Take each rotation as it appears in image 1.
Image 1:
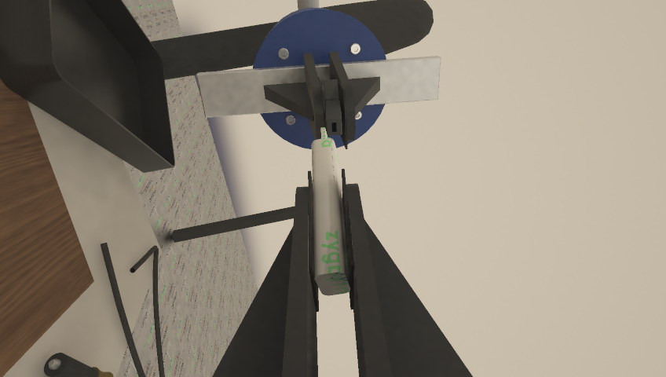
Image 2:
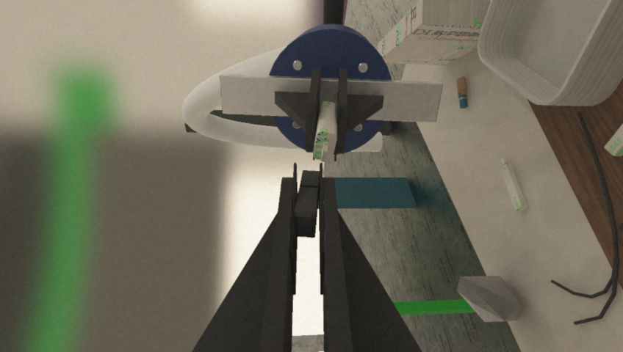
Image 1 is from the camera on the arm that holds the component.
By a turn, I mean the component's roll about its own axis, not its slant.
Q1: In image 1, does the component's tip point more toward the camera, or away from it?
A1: away
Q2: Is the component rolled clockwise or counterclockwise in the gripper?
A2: counterclockwise
